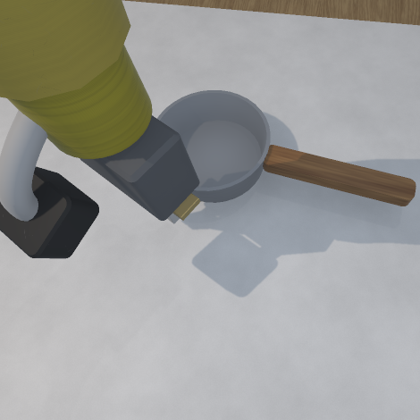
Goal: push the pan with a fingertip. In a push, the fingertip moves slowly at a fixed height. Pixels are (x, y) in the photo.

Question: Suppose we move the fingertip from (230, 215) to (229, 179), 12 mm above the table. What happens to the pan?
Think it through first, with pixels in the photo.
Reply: In the photo, it goes mostly up.
The center of mass is at (227, 154).
The push's line passes through the center of mass.
Pushing up, through the center of mass, slides it with almost no turn.
Answer: It slides along with almost no turn.
